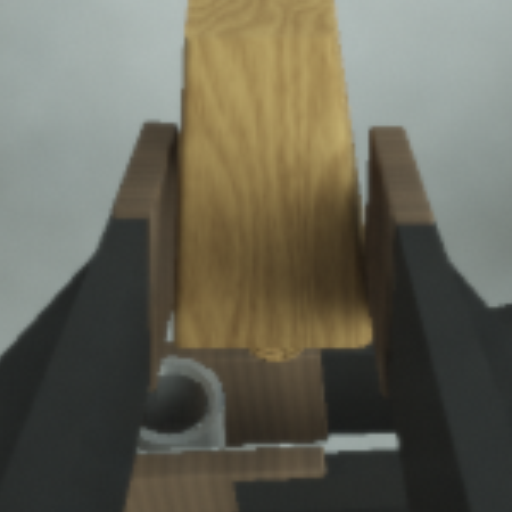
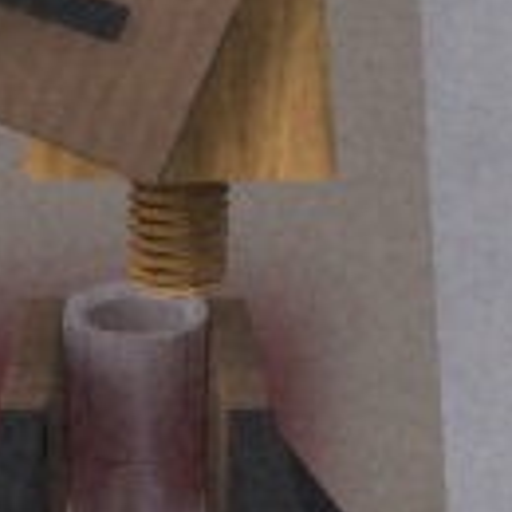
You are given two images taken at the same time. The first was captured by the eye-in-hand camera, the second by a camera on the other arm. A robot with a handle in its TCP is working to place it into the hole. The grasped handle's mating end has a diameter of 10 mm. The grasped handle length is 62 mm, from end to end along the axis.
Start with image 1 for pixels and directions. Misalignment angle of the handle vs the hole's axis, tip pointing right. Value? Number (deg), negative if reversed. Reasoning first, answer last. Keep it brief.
Tip at (275, 337)
50 mm back along its center line: (263, 76)
If it were straight, that would be at (281, 75)
The difference has a component of 18.0 px left
At about 7.94 px/mm, that's 18.0 / 7.94 = 2.3 mm
Its rear end leans asin(2.3 / 50) = 3° that way, so its tip points right
Answer: 3

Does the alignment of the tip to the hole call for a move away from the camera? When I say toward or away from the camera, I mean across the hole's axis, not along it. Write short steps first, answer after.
Image 1: tip at (275, 337), hole at (170, 399)
Image 2: tip at (177, 280), hole at (136, 308)
Let g be the gap along the axis, d the offset away from image 1's camera, and s the offset to the right in image 1
s ≈ 16.2 mm
In image 1 it looks 7.8 mm out along the axis: 0.61 g + 0.79 d - 0.05 s = 7.8
In image 2 it looks 2.7 mm out along the axis: 0.92 g + 0.02 d - 0.39 s = 2.7
Solving: g = 9.7 mm, d = 3.4 mm
Answer: No

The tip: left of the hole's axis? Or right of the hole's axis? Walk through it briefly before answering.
Tip at (275, 337), hole at (170, 399)
Gap along the axis ≈ 9.9 mm
Pushed straight in, it lands at (274, 379)
Its miss has a component of 104.1 px right
Scale that way ≈ 6.43 px/mm
Offset = 104.1 / 6.43 = 16.2 mm
Answer: Right

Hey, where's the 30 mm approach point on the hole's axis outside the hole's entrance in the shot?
(162, 263)

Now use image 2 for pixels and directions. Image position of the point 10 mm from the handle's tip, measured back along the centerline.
(178, 183)

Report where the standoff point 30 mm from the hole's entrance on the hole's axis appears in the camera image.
(136, 44)

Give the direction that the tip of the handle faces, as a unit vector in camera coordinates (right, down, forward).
[-0.01, 0.95, 0.30]

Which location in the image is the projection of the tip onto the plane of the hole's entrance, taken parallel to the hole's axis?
(176, 371)
